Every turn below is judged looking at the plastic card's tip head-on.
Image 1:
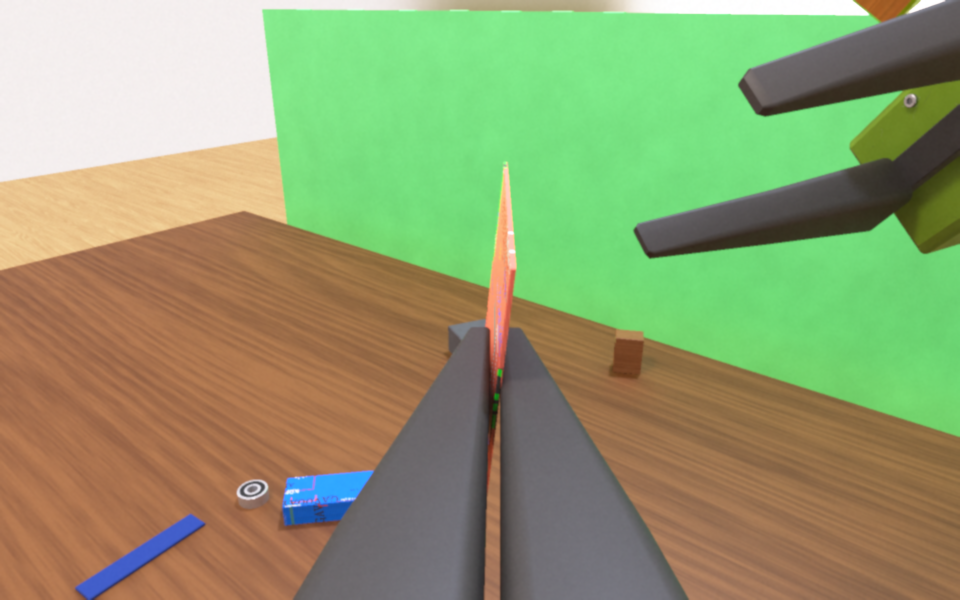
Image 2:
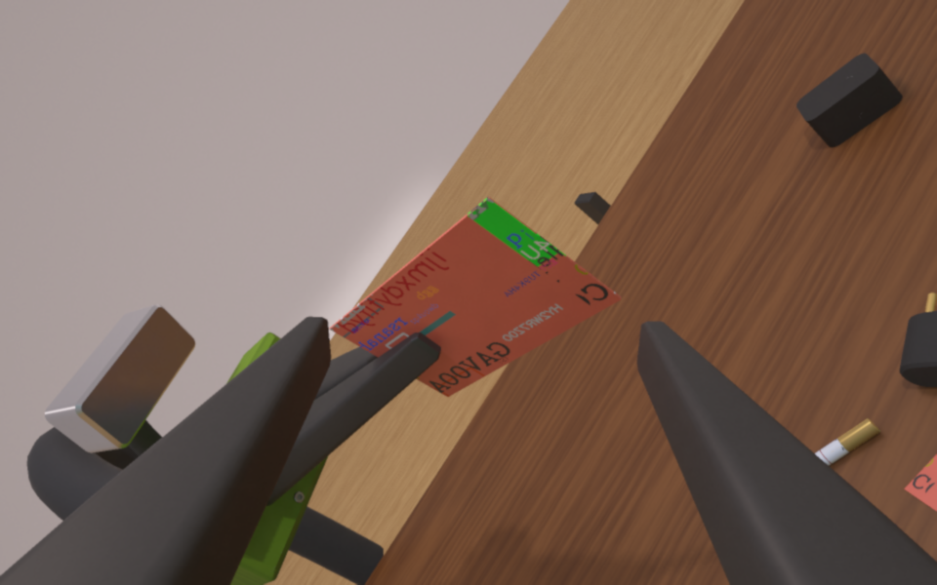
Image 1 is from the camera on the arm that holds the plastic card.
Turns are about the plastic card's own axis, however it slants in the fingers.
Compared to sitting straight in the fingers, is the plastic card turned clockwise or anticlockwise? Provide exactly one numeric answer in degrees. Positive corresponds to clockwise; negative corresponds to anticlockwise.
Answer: -5

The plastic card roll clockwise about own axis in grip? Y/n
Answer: No
